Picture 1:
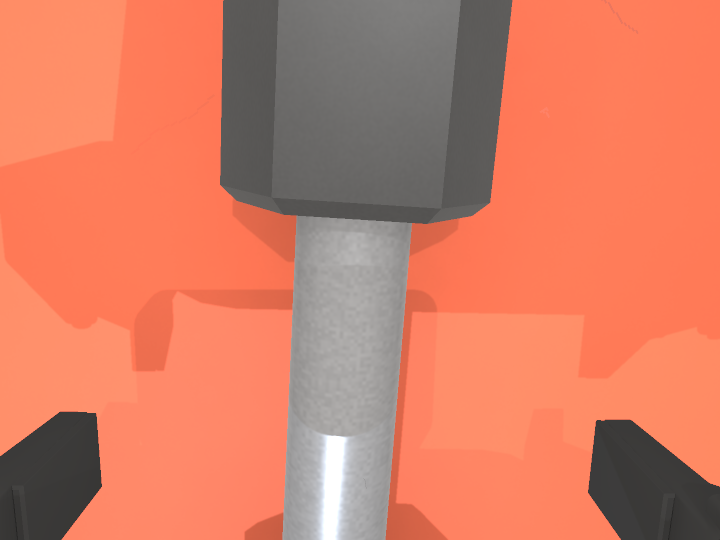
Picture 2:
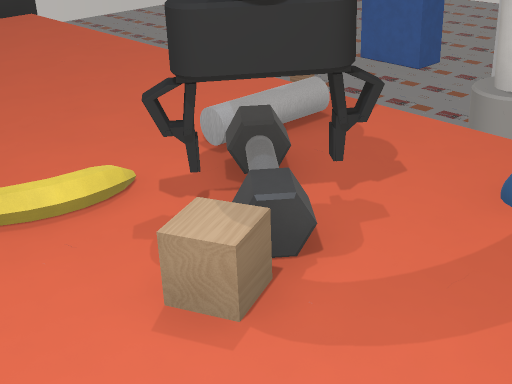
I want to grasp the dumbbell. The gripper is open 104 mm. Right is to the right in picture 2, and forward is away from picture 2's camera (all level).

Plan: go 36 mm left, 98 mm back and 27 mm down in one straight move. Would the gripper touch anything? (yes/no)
yes
